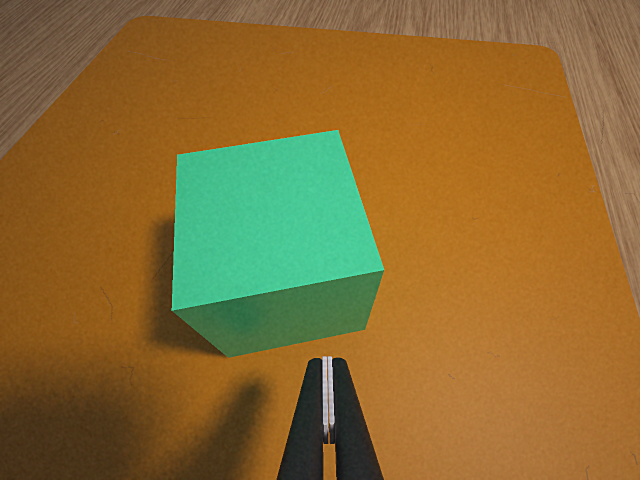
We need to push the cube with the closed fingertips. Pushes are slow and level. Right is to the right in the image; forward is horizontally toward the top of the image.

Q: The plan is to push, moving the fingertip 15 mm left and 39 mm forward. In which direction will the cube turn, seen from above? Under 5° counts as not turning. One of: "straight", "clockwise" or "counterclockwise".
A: straight

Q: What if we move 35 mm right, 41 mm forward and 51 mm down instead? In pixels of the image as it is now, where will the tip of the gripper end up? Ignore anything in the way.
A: (401, 294)

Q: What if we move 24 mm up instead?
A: (326, 343)

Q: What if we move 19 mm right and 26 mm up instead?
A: (419, 340)
